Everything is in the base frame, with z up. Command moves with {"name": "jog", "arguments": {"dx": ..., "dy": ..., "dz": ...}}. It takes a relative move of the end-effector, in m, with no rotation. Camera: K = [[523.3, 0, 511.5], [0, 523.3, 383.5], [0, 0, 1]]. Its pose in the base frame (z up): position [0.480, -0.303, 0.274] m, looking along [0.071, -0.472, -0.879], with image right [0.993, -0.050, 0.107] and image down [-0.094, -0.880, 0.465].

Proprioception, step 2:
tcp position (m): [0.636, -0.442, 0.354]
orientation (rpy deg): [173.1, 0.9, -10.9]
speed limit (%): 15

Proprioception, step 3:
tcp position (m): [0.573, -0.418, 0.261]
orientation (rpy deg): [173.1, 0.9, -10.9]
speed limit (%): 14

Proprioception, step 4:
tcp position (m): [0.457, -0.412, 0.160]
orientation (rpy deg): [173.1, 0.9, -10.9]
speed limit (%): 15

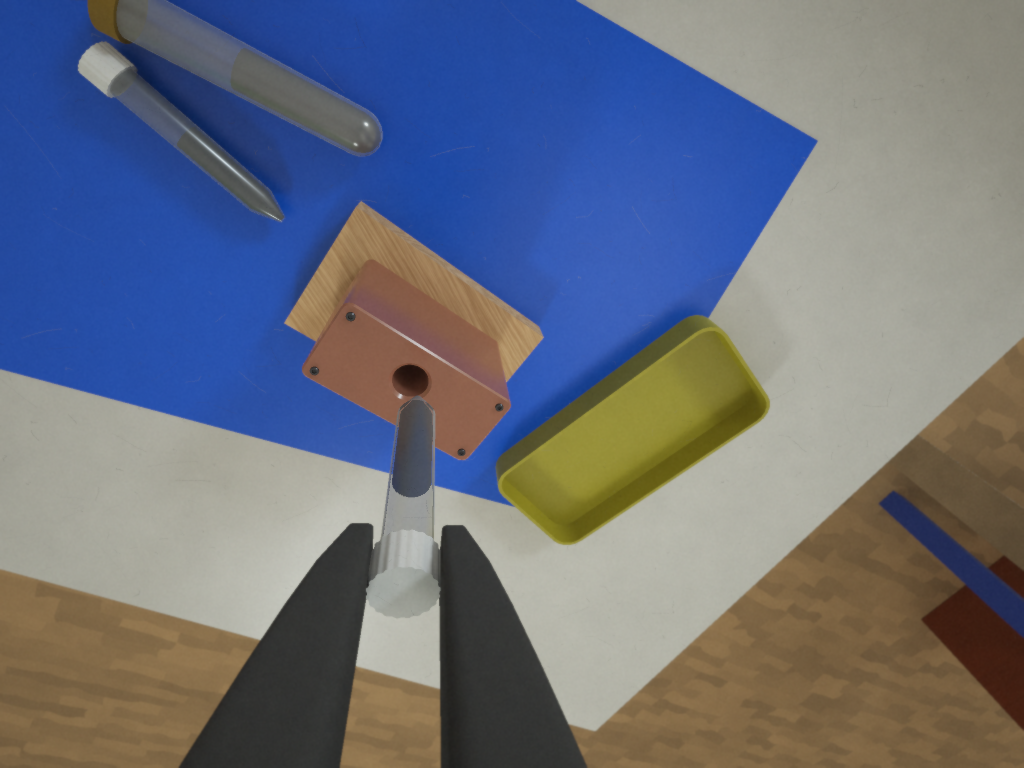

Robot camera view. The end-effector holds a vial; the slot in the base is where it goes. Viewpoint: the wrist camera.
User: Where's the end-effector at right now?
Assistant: [0.457, -0.412, 0.160]
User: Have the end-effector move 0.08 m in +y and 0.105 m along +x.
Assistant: {"name": "jog", "arguments": {"dx": 0.105, "dy": 0.080, "dz": 0.000}}
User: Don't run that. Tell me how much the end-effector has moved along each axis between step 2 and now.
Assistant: [-0.179, 0.030, -0.194]
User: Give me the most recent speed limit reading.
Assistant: 15%
